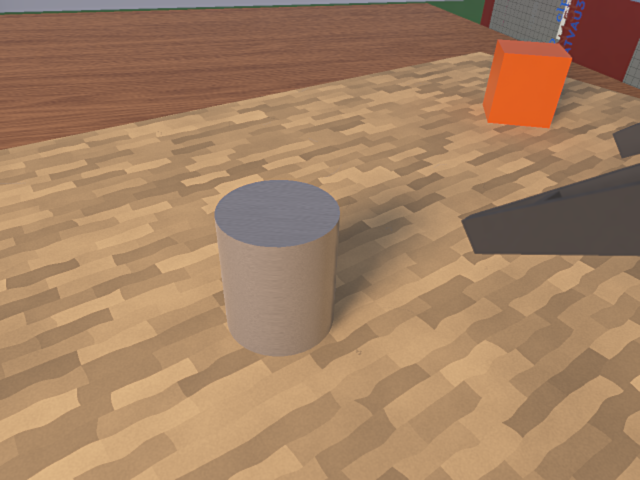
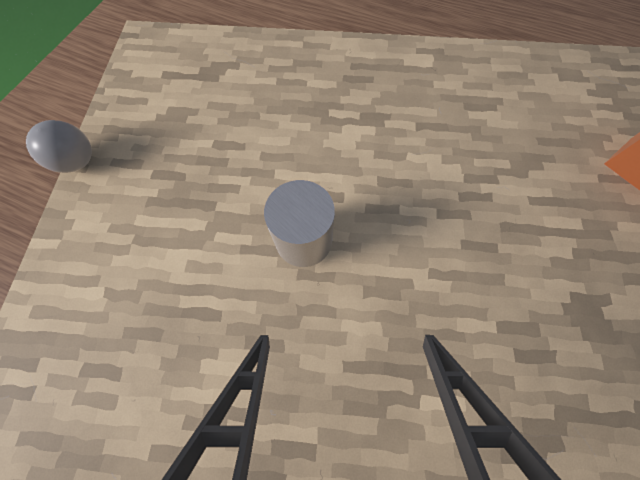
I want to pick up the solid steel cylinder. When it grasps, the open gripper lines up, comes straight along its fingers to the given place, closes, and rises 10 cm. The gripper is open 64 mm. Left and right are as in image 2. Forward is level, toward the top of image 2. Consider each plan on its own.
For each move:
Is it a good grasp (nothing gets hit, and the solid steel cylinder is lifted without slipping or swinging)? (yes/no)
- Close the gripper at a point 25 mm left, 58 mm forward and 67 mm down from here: no
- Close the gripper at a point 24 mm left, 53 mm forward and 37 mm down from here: no
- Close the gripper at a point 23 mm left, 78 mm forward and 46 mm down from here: yes
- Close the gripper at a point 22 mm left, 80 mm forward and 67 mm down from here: yes
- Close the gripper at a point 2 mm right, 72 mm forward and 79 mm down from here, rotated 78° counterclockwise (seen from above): no
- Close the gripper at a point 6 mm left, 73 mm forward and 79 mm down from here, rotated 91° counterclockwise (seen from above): no
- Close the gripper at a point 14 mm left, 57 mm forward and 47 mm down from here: no
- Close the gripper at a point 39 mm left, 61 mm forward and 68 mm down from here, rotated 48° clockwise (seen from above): no
